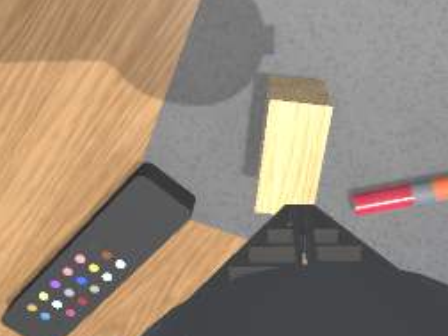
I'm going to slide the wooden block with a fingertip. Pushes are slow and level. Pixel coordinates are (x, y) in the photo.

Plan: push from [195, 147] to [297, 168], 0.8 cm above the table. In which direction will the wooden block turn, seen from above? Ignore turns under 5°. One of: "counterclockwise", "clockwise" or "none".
counterclockwise

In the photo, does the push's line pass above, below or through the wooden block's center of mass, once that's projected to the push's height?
Below it

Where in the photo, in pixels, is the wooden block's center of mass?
[290, 145]

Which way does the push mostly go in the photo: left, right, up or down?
right
